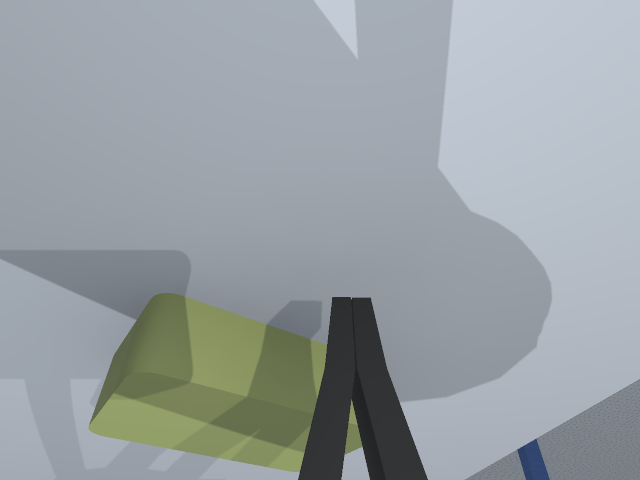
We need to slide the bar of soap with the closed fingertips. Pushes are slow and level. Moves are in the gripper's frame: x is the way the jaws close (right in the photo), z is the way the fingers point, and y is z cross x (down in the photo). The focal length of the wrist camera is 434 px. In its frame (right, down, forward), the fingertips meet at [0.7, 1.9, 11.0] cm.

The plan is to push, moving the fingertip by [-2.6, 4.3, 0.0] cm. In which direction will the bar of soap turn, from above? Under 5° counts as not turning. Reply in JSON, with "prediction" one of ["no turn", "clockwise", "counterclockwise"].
{"prediction": "no turn"}
